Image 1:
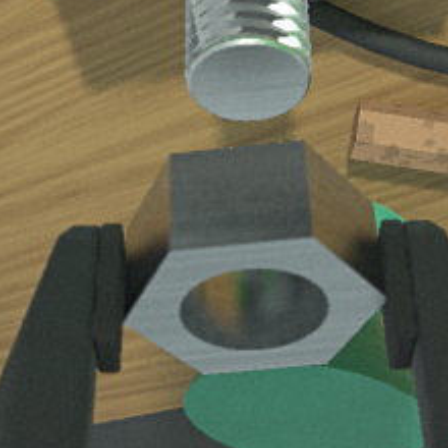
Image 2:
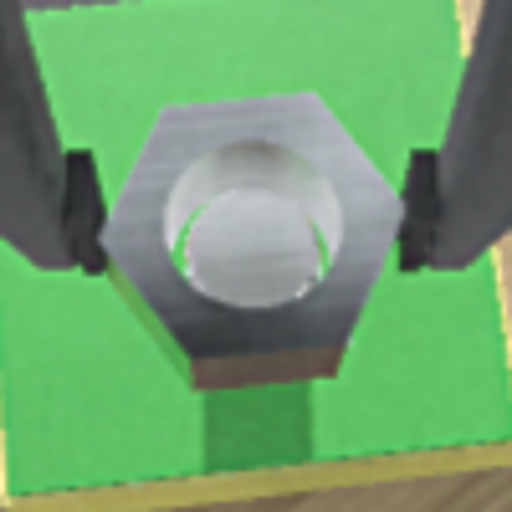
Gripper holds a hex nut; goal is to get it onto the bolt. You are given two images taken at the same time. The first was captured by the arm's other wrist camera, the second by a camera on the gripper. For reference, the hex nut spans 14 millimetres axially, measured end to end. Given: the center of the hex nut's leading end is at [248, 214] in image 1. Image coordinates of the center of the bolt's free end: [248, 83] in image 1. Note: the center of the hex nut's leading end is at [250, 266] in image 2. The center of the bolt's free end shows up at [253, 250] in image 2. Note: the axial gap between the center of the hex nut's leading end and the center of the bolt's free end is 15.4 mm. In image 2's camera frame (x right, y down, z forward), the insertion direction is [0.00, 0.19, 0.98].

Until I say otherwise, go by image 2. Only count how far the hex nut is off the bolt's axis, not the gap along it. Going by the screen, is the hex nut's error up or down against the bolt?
The error is down on the screen.
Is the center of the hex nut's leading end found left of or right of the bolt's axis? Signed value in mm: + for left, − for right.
0.3
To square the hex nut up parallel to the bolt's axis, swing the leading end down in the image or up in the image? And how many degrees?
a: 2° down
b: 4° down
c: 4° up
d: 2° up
c
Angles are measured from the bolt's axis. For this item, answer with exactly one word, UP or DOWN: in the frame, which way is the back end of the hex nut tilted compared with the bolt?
UP
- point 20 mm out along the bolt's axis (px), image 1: [253, 219]
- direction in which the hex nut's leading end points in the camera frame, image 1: [-0.03, -0.77, 0.64]
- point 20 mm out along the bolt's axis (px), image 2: [253, 199]
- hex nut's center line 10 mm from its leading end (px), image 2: [252, 235]
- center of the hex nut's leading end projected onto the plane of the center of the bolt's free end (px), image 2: [250, 300]
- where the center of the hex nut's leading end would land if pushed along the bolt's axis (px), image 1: [245, 113]
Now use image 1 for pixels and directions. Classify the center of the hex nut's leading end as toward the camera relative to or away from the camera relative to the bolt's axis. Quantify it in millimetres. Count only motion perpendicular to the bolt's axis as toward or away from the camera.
away, 5.8 mm
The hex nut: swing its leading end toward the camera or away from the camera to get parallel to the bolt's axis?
toward
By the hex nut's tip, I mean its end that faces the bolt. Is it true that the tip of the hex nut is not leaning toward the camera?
Yes
